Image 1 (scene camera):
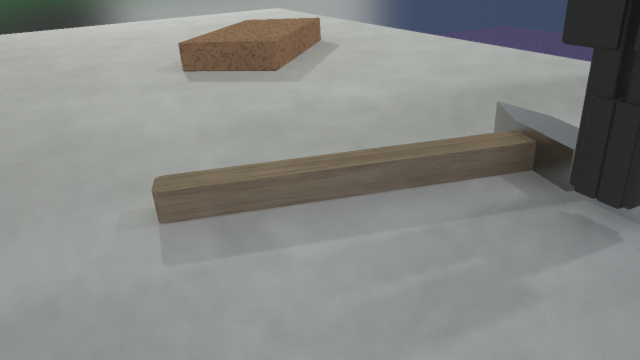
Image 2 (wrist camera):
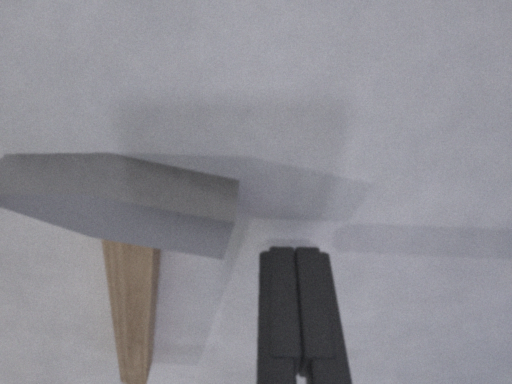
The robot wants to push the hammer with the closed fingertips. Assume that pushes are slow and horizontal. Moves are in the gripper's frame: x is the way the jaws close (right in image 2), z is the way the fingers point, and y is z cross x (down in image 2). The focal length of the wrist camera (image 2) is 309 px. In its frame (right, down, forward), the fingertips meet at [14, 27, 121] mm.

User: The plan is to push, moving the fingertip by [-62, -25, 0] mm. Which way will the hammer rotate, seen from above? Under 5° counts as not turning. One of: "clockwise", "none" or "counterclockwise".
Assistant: counterclockwise
